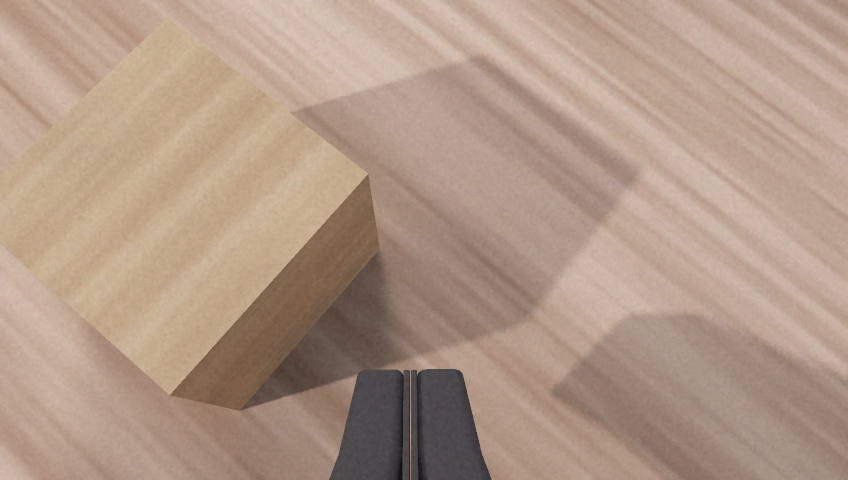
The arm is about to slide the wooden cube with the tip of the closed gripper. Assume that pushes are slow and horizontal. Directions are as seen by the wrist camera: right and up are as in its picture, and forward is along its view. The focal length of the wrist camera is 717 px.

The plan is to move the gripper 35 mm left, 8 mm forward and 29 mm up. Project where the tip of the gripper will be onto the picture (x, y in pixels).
(238, 260)

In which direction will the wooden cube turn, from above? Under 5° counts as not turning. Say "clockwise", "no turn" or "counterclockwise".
no turn
